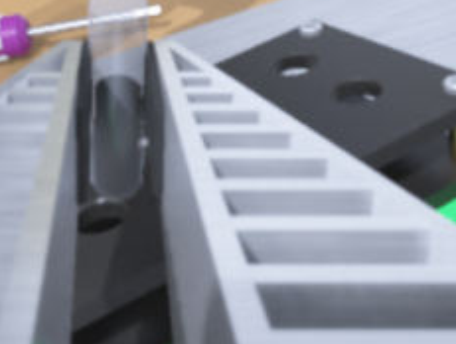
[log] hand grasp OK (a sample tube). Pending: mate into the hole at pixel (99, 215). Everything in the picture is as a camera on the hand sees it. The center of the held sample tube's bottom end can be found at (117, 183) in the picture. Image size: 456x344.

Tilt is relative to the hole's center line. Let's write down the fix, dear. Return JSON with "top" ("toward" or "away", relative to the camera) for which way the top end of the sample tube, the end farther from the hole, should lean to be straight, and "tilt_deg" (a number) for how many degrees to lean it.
{"top": "away", "tilt_deg": 15}

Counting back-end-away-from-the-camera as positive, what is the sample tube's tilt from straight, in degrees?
-15 degrees

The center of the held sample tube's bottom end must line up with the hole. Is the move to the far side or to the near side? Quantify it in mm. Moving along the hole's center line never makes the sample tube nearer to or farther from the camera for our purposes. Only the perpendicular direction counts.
Far side, 9.3 mm

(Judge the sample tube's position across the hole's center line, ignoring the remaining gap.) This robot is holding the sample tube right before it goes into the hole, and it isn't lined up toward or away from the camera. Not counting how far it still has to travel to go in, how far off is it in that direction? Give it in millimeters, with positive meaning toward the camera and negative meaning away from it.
+9.3 mm

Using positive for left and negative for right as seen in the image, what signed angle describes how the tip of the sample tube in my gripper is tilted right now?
10°

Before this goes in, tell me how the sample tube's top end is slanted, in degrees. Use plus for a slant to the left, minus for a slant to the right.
-10°

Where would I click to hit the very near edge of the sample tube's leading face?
(120, 200)

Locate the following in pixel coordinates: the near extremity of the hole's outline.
(103, 230)

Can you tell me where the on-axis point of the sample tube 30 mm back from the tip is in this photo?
(118, 51)

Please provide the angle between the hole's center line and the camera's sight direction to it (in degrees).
57°

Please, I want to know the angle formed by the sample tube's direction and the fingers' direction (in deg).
70°

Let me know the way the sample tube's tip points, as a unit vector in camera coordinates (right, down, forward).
[0.00, 0.77, 0.64]

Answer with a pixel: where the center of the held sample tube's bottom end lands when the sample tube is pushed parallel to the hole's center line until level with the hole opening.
(130, 235)

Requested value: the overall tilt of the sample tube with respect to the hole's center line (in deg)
18°
